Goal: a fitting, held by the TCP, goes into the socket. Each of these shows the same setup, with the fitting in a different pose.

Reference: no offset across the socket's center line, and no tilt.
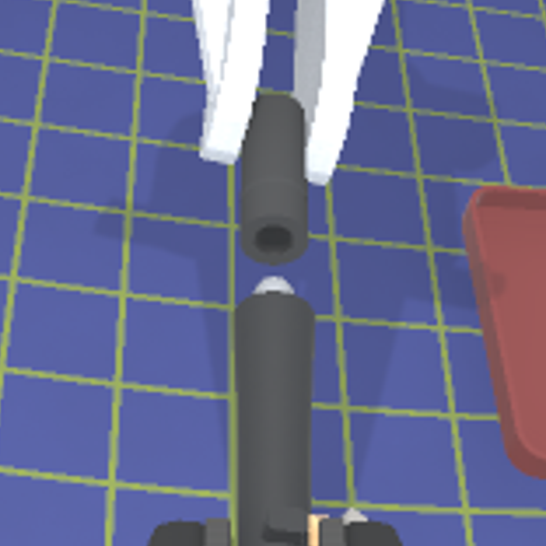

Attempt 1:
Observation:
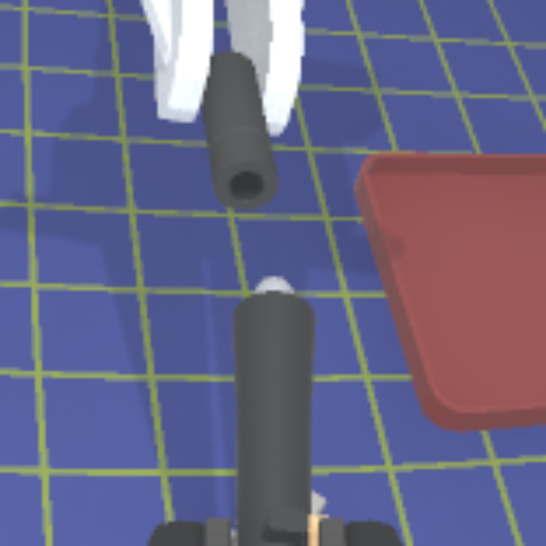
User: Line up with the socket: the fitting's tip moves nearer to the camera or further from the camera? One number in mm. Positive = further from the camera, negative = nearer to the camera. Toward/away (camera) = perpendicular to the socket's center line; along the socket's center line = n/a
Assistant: 2

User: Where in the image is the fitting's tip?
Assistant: (274, 288)

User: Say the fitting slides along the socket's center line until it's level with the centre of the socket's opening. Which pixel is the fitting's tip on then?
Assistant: (252, 175)

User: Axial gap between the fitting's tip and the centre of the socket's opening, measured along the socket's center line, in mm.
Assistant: 19 mm

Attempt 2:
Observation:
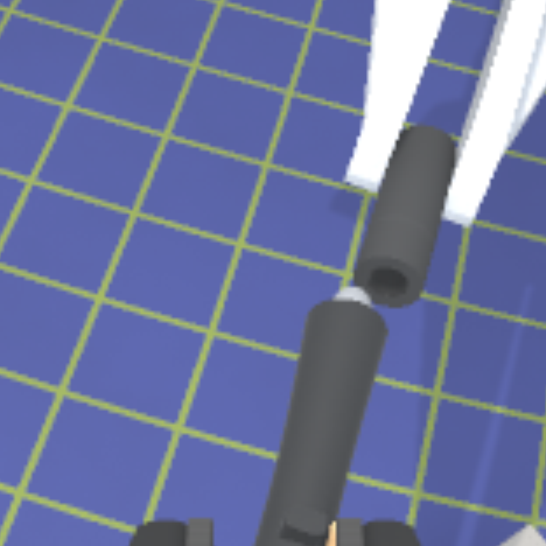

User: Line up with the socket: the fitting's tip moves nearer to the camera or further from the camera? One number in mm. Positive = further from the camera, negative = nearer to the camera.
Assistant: -2

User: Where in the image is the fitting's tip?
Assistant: (353, 298)

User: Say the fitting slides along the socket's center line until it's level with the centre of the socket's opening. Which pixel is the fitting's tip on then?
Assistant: (357, 287)

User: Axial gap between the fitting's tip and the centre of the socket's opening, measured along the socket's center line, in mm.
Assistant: 2 mm

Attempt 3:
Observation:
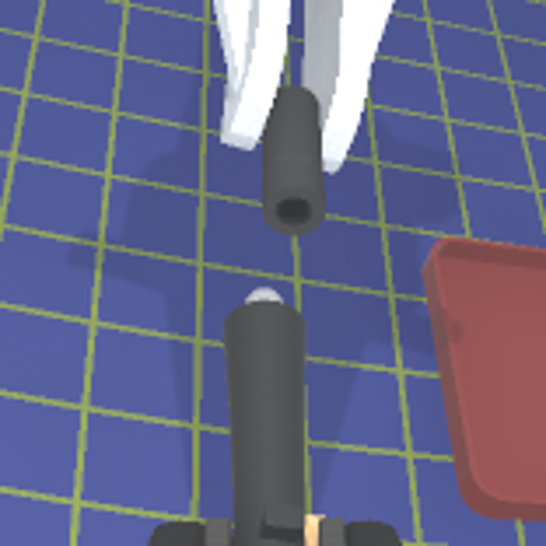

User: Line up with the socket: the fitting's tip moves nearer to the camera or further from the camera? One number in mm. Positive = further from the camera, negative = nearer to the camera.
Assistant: 5

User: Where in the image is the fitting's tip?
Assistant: (263, 300)

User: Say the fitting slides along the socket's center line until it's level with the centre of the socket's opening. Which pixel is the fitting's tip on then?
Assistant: (264, 181)

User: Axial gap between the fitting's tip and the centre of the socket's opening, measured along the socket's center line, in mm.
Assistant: 22 mm

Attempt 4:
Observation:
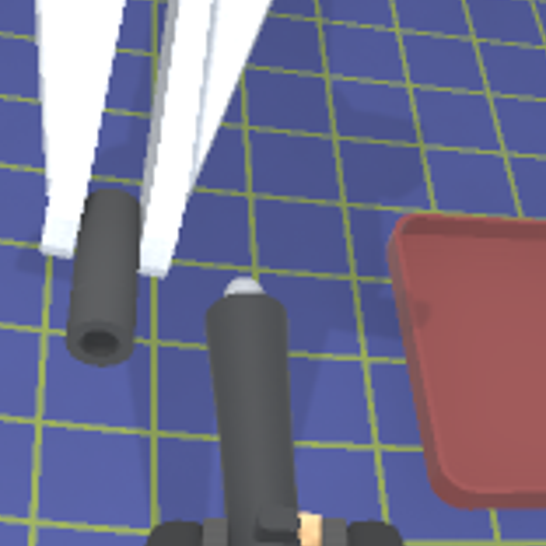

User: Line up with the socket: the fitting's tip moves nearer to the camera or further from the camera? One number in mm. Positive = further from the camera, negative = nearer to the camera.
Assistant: 10

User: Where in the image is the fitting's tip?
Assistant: (243, 288)

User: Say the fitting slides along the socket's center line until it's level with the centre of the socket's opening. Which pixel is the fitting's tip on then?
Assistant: (243, 287)

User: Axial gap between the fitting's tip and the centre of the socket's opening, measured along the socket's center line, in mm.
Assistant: 0 mm

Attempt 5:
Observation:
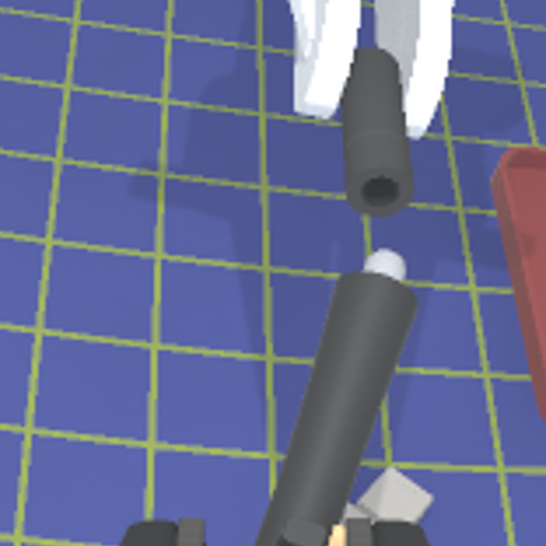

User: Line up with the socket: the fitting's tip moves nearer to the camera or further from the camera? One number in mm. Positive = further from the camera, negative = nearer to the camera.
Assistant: 4

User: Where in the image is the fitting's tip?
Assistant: (387, 260)

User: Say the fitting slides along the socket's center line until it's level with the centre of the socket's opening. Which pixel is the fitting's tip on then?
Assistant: (379, 169)

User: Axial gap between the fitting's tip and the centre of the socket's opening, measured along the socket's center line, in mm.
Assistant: 15 mm

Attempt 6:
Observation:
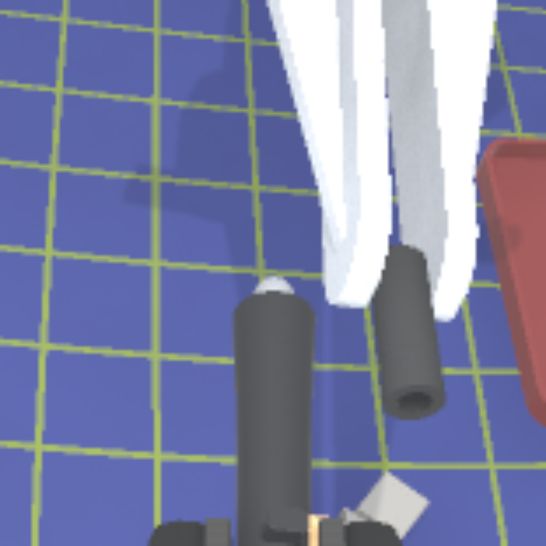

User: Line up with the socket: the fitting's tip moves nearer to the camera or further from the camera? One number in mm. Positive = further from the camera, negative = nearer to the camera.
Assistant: 27

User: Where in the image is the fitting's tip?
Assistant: (274, 288)

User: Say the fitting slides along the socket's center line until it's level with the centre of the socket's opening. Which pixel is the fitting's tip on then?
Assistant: (273, 282)

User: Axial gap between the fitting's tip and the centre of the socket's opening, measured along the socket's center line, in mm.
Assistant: 1 mm

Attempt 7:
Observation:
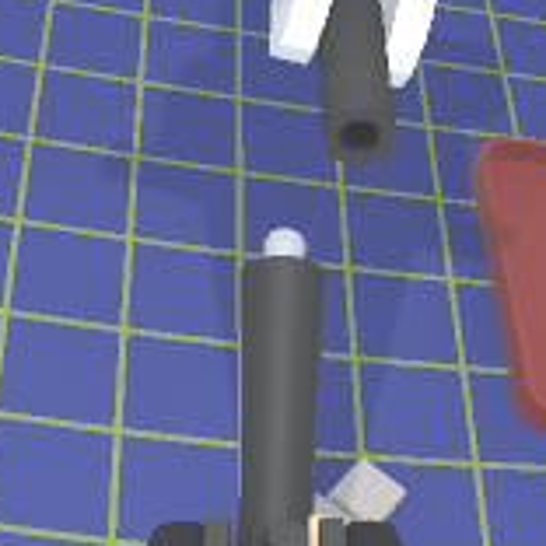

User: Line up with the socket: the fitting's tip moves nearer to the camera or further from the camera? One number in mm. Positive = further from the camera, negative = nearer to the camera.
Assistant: -5

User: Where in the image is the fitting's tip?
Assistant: (284, 237)

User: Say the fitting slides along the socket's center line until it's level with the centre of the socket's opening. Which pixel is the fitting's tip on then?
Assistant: (284, 178)

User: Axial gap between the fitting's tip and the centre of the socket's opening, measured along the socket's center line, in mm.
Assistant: 9 mm
